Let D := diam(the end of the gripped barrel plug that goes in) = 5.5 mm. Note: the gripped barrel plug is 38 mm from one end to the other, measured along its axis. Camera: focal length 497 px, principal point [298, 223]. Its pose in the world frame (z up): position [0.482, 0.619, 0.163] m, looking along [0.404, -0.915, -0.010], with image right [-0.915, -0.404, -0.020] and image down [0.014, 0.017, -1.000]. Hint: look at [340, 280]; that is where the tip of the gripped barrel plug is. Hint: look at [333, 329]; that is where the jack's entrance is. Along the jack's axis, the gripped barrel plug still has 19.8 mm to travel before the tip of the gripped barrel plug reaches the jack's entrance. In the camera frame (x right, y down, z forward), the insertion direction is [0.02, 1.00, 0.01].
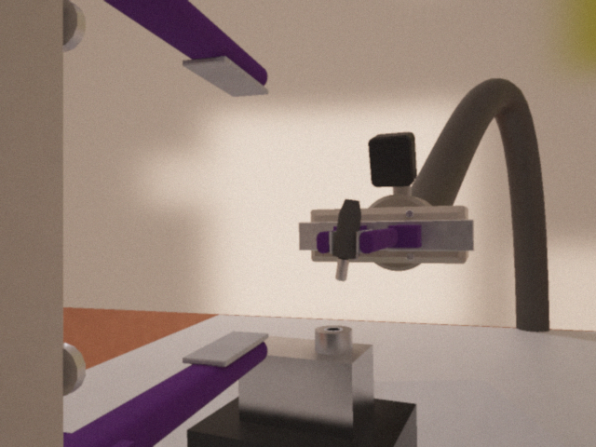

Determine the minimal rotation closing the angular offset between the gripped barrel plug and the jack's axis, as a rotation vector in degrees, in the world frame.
[-3, 9, 0]

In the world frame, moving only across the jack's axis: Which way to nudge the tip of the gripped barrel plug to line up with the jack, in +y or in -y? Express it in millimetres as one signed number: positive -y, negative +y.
-14

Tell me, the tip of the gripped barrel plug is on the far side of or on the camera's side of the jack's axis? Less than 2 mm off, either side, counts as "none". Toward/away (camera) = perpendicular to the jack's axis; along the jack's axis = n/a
Far side

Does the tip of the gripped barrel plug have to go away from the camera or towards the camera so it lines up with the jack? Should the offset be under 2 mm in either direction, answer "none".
Towards

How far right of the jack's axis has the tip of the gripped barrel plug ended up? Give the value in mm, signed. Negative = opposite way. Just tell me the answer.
4

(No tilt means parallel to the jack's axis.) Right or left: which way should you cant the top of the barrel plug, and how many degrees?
Left, 9 degrees

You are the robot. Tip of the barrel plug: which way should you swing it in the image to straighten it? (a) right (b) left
a

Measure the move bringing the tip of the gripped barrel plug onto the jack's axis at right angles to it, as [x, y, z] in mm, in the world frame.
[-0.9, 13.5, 0.0]

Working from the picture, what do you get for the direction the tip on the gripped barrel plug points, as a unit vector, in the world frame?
[0.15, 0.06, -0.99]

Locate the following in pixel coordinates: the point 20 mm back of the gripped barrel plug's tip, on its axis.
[346, 238]

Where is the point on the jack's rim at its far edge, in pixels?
[333, 327]

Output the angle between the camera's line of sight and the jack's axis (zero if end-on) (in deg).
77

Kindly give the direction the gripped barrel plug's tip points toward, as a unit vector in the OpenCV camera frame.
[-0.14, 0.99, 0.02]

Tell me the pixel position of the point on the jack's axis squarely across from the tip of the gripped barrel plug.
[332, 284]

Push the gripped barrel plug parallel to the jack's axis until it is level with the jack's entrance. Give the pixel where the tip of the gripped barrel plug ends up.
[341, 323]
